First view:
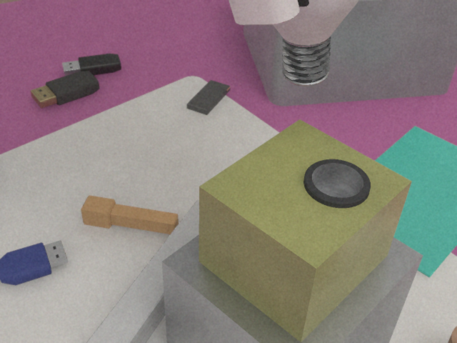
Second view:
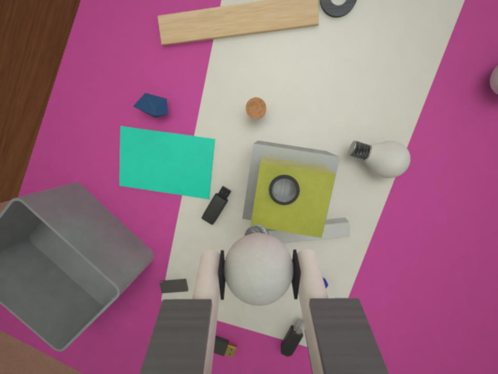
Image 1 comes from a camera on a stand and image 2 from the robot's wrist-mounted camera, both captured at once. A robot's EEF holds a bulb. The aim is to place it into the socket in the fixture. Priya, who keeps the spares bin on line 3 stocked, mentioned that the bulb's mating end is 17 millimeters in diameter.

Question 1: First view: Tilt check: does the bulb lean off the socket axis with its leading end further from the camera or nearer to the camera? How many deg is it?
further, 3.3°
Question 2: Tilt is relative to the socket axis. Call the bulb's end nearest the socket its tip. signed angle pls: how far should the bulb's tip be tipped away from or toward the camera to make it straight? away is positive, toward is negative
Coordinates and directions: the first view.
-3.3°
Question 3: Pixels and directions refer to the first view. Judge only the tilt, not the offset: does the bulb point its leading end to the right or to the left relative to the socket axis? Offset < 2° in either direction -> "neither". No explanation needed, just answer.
right
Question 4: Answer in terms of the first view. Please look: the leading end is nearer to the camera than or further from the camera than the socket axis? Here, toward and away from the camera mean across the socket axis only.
further
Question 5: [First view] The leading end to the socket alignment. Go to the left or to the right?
right
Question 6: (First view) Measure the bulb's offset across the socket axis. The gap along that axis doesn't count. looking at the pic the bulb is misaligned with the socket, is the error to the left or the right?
to the left
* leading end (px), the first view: (305, 73)
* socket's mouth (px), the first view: (337, 179)
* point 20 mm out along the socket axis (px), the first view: (347, 134)
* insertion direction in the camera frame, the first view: [-0.03, 0.75, 0.66]
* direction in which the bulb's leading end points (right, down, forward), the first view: [0.08, 0.72, 0.69]
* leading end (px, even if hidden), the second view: (256, 235)
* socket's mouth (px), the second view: (284, 190)
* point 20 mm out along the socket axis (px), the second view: (285, 197)
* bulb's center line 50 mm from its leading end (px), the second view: (259, 280)
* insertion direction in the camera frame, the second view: [0.10, -0.21, 0.97]
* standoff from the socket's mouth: 23 mm
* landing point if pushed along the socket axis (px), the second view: (258, 223)
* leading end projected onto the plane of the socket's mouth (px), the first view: (298, 125)
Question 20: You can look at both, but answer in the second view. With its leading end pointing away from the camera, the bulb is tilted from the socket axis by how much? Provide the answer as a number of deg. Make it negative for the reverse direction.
-4.1
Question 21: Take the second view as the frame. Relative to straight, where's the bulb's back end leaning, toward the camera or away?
It's leaning away from the camera.
